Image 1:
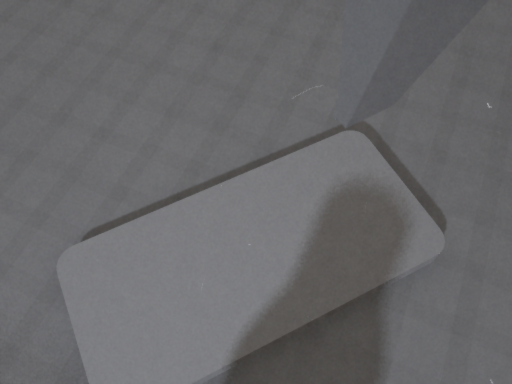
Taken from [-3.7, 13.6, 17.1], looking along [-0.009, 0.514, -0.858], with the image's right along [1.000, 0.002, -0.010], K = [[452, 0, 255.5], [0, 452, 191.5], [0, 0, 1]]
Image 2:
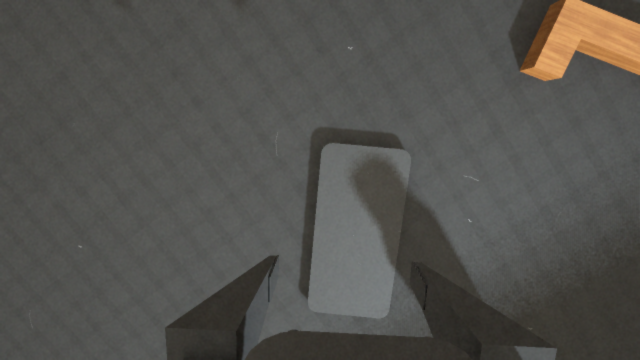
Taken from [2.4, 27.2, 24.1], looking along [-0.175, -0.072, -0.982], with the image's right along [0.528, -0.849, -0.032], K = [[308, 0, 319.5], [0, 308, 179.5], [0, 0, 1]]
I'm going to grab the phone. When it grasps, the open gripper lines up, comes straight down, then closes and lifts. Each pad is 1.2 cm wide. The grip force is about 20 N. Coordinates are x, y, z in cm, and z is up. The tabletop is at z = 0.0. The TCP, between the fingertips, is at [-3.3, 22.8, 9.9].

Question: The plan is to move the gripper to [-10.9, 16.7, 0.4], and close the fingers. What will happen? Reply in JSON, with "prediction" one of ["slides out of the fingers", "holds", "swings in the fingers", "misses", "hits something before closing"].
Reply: {"prediction": "misses"}
